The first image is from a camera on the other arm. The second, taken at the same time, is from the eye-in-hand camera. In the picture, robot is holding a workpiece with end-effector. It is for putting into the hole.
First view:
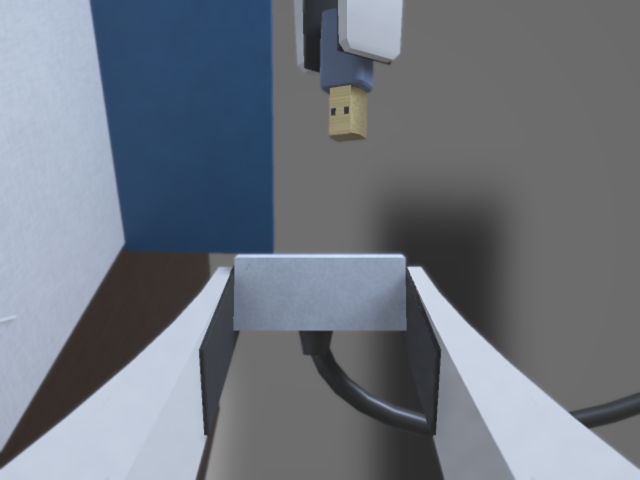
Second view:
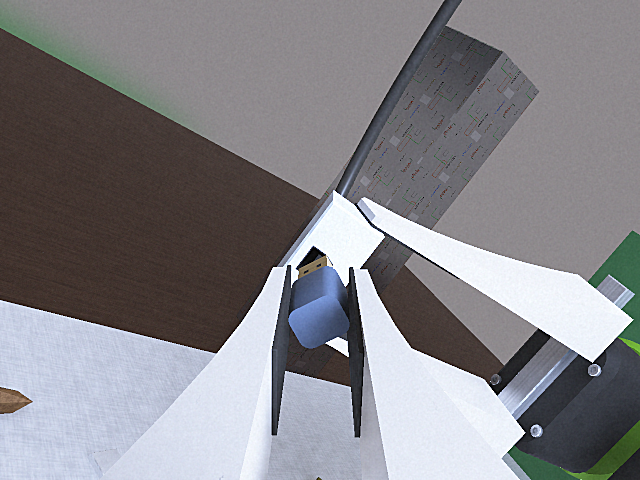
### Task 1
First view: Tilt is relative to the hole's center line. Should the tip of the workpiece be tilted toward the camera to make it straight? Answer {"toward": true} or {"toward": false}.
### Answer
{"toward": true}
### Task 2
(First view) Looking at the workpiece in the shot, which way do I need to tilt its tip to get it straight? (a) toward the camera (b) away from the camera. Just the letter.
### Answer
a
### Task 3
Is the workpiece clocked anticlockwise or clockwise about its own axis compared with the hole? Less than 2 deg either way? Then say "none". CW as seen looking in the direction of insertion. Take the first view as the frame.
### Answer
Clockwise
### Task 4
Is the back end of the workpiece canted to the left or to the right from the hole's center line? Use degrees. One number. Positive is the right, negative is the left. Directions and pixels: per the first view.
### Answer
+1
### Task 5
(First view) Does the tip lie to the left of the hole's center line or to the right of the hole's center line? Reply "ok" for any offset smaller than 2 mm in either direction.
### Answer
Right
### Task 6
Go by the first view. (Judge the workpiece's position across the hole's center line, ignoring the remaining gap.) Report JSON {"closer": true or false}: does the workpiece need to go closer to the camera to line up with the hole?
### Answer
{"closer": true}
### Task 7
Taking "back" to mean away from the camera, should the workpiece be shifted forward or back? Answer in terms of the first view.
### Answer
forward
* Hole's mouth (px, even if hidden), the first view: [315, 258]
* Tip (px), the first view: [345, 137]
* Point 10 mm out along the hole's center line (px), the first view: [315, 216]
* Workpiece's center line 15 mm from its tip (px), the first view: [346, 78]
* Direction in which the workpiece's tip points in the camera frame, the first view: [-0.02, 1.00, -0.08]
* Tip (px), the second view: [319, 273]
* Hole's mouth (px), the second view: [315, 265]
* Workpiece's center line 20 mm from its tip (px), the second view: [319, 302]
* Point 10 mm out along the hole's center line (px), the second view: [314, 275]
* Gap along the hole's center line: 30.0 mm
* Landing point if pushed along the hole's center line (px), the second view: [322, 241]
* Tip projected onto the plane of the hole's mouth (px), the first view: [346, 259]
